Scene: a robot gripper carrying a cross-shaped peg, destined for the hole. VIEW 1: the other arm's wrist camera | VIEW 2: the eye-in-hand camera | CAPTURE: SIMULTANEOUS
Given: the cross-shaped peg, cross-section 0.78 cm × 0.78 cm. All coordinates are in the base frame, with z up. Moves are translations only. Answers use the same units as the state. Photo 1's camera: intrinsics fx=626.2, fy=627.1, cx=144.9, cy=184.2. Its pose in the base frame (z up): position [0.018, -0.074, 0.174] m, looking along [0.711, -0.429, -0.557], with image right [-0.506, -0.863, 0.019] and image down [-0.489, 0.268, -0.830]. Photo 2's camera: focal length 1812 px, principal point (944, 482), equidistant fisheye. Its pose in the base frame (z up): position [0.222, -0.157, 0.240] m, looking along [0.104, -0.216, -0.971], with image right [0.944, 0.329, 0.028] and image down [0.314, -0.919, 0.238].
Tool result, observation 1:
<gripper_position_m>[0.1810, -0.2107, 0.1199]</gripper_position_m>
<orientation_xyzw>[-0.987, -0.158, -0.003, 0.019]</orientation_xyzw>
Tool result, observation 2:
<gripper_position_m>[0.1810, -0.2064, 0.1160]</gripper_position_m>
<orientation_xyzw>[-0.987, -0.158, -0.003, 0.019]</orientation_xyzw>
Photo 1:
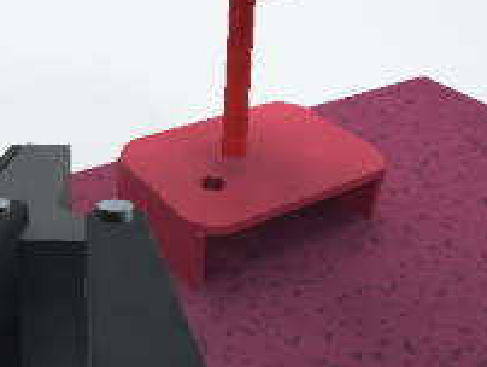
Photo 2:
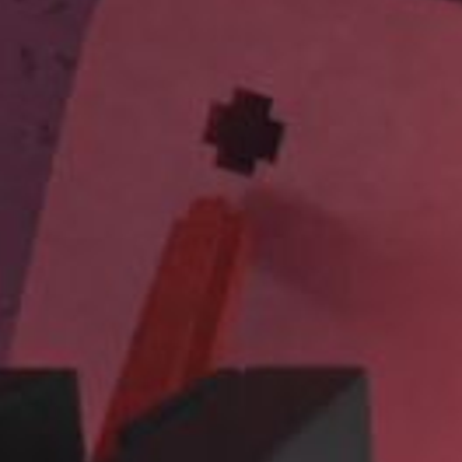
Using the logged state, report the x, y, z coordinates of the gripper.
[0.1810, -0.2064, 0.1160]

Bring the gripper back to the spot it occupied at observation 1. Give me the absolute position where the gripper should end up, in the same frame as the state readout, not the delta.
[0.1810, -0.2107, 0.1199]

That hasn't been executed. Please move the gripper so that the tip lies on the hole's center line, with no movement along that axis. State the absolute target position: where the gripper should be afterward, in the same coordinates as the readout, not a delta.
[0.1789, -0.1967, 0.1160]
